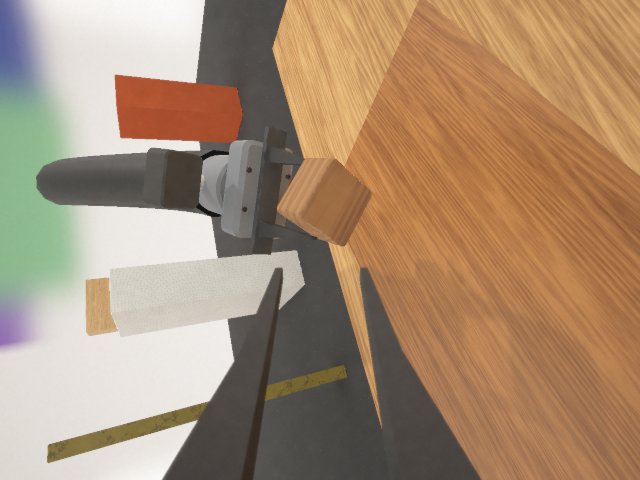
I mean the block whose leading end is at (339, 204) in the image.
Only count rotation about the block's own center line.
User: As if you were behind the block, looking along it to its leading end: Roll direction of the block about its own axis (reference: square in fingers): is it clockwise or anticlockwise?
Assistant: anticlockwise
